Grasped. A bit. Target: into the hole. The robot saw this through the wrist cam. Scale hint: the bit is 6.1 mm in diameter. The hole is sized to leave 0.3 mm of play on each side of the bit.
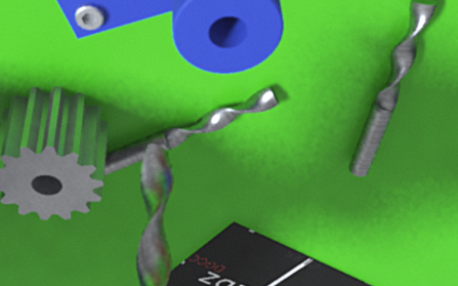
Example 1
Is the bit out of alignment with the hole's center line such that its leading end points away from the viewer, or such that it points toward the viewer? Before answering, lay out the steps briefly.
If it were straight, the bit would be seen about 46° from end-on
It's seen about 67° from end-on
Its back end leans 67 - 46 = 21° away from the viewer, so its leading end points toward the viewer
Answer: toward

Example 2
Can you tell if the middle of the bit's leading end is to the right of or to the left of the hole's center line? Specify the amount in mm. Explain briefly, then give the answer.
Leading end at [158, 149], hole at [227, 32]
Gap along the axis ≈ 9.9 mm
Pushed straight in, it lands at [158, 111]
Its miss has a component of 71.7 px to the left
Scale that way ≈ 5.61 px/mm
Offset = 71.7 / 5.61 = 12.8 mm
Answer: left, 12.8 mm

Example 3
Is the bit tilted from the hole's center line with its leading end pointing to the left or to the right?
right

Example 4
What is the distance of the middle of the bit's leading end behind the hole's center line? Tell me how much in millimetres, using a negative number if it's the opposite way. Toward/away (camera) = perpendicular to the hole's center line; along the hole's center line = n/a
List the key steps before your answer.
Leading end at [158, 149], hole at [227, 32]
Gap along the axis ≈ 9.9 mm
Pushed straight in, it lands at [158, 111]
Its miss has a component of 75.8 px away from the viewer
Scale that way ≈ 4.31 px/mm
Offset = 75.8 / 4.31 = 17.6 mm
Answer: 17.6
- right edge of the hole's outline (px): [247, 31]
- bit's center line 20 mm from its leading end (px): [154, 258]
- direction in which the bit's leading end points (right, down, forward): [0.04, -0.95, 0.32]
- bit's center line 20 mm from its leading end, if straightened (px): [157, 239]
